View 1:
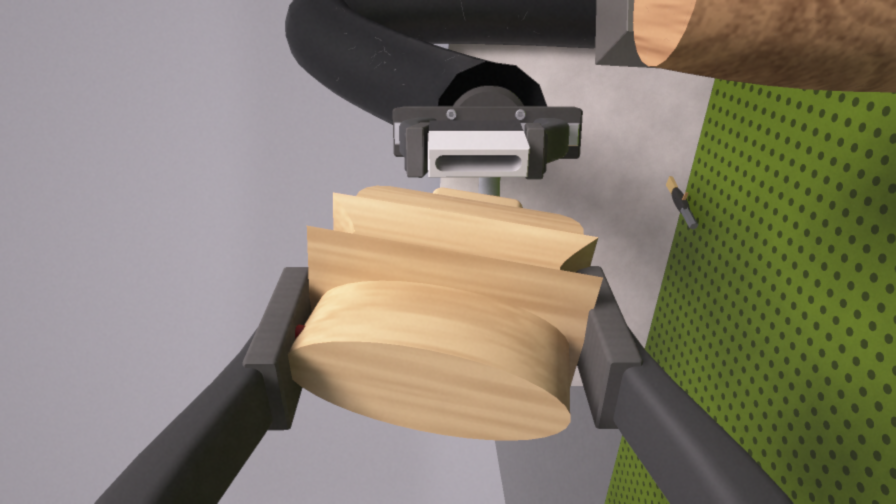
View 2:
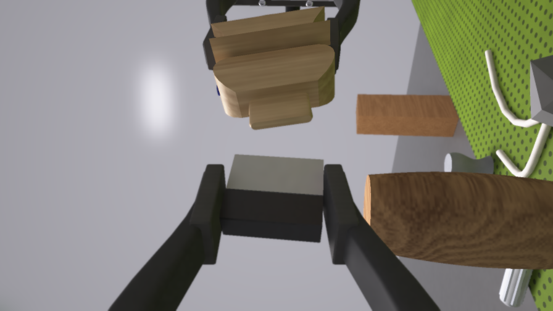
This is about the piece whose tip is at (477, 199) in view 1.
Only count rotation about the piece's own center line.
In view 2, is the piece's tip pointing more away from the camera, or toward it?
Toward
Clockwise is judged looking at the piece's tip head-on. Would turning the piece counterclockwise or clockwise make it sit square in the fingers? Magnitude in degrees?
Clockwise, 5.6°
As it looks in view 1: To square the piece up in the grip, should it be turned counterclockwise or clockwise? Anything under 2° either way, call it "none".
Counterclockwise
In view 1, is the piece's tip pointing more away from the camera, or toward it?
Away
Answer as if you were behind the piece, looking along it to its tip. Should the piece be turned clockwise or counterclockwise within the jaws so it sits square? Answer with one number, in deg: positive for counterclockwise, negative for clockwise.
5.6
